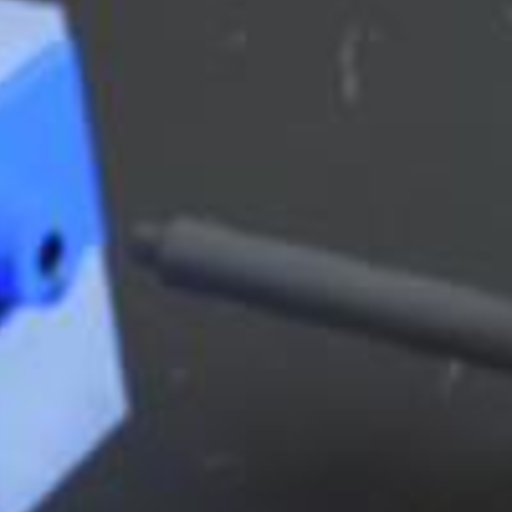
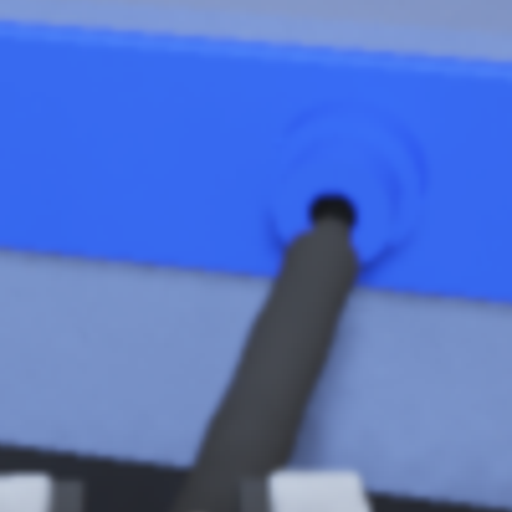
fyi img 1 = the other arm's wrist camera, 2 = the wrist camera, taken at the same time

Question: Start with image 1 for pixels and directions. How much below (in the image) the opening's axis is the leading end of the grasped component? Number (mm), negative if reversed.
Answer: -3.3

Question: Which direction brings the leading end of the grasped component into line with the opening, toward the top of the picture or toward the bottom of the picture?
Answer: down
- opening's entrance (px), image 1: [50, 255]
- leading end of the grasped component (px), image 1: [138, 242]
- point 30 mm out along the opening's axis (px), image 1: [296, 310]
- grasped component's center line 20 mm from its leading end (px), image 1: [304, 284]
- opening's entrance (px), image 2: [332, 215]
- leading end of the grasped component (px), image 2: [332, 237]
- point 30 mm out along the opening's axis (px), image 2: [273, 365]
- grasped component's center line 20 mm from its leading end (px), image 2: [288, 345]
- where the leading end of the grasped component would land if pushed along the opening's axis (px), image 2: [350, 190]
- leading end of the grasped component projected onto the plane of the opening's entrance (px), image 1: [55, 224]
